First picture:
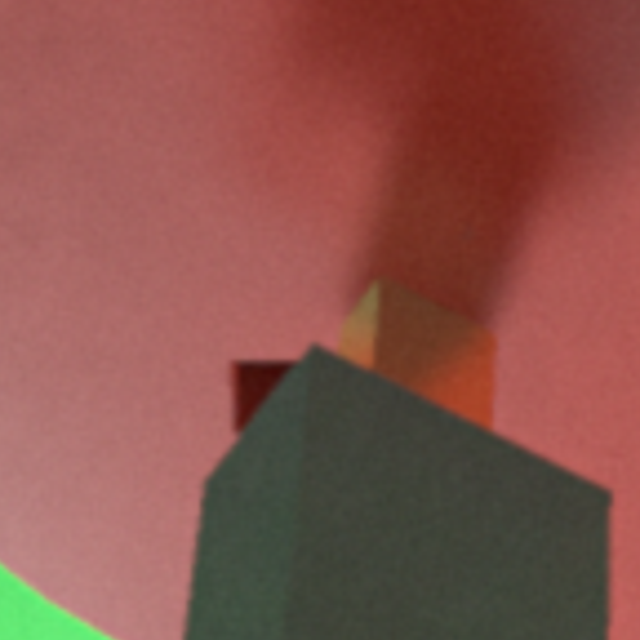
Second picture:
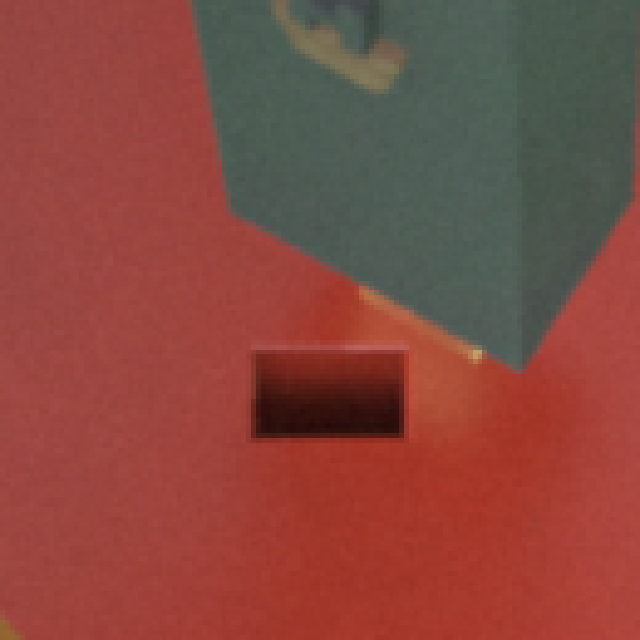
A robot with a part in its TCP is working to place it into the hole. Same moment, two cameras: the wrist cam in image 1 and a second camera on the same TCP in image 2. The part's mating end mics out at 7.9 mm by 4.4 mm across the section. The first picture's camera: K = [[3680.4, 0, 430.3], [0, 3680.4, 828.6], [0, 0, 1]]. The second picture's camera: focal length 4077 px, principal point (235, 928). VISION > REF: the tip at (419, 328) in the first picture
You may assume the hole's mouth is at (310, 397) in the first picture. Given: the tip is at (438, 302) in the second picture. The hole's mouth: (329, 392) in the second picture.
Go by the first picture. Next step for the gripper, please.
Tilt the part's rear end 3° to the right, pivoting on its tip. Turn it 32° anticlockwise, as seen from its rear end. Move the part 6.2 mm to the left and 5.7 mm away from the viewer. Then guide it straight in.
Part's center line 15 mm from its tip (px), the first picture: (406, 504)
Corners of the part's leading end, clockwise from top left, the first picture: (380, 272), (497, 333), (457, 381), (340, 322)
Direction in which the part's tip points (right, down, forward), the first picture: [0.05, -0.73, 0.68]
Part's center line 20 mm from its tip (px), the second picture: (427, 155)
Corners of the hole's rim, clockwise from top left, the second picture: (252, 349), (406, 348), (406, 436), (251, 436)
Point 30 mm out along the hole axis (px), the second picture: (325, 169)
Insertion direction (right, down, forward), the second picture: [0.03, 0.26, 0.97]
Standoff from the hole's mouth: 0.3 mm
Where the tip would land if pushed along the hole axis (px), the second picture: (438, 304)
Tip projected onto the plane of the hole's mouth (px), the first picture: (419, 324)
